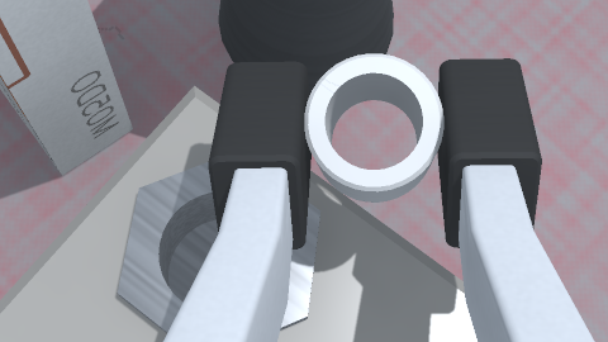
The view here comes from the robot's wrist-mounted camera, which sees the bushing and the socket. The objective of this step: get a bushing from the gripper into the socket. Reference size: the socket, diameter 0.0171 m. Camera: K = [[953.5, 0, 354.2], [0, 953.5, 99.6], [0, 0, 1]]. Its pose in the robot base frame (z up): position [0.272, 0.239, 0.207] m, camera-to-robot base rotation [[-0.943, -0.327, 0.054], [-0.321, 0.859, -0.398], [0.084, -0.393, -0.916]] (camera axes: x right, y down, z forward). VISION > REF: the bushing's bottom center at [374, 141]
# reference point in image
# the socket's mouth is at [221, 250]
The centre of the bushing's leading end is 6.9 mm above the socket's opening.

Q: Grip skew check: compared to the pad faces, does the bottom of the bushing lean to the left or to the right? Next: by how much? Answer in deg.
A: 0.0°

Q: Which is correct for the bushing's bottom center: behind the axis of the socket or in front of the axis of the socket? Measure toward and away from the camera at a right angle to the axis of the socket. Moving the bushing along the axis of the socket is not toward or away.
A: behind

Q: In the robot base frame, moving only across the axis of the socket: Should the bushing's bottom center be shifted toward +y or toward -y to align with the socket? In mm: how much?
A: +y, 19.9 mm

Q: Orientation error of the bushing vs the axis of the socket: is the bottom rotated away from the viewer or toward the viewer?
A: away

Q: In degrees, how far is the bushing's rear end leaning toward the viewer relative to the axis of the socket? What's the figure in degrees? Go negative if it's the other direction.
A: 13.5

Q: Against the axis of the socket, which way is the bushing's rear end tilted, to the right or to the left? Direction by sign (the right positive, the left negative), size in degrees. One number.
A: -5.0

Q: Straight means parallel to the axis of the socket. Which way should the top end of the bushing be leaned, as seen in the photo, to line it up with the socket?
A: Right

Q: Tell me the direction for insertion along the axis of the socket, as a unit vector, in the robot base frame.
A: [0.00, 0.00, -1.00]

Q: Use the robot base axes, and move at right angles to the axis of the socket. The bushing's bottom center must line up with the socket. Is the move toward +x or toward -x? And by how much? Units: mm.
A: +x, 14.9 mm

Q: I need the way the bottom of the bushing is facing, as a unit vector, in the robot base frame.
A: [-0.03, -0.25, -0.97]

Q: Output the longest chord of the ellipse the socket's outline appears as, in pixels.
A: 126 px

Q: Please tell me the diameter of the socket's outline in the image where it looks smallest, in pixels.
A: 120 px

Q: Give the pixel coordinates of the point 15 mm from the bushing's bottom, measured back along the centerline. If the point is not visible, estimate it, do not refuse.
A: [374, 125]

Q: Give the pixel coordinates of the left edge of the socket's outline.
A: [159, 245]

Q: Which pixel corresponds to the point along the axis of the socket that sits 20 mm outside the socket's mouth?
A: [214, 208]

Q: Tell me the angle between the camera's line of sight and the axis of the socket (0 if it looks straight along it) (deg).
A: 14.5°

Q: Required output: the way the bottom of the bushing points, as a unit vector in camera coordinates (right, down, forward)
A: [0.02, 0.18, 0.98]

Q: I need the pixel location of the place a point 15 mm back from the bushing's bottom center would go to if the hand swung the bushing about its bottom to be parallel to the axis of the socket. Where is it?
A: [386, 99]

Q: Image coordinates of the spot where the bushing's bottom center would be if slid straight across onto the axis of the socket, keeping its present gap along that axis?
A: [219, 237]

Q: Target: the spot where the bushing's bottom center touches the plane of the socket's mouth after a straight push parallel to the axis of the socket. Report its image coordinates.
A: [369, 158]
